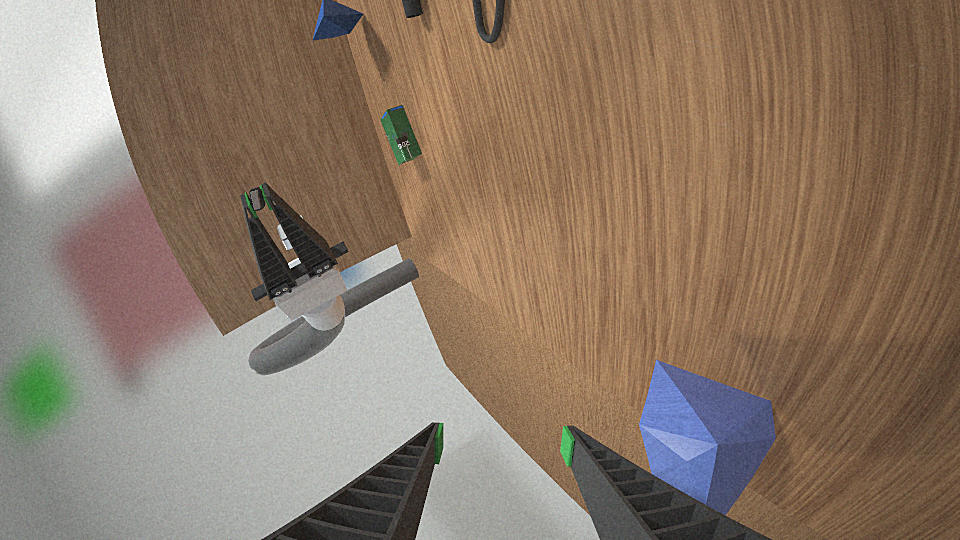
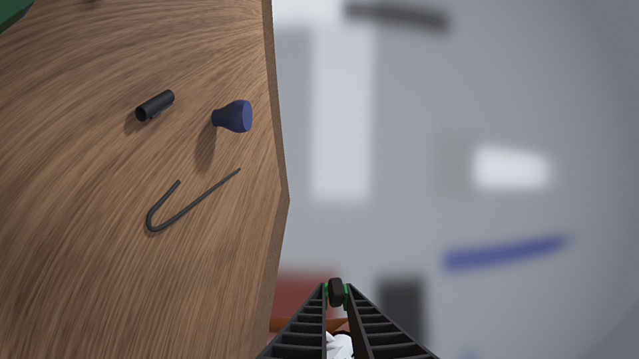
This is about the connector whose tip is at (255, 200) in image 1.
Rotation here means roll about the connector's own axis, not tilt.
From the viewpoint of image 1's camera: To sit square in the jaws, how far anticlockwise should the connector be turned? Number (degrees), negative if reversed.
+10
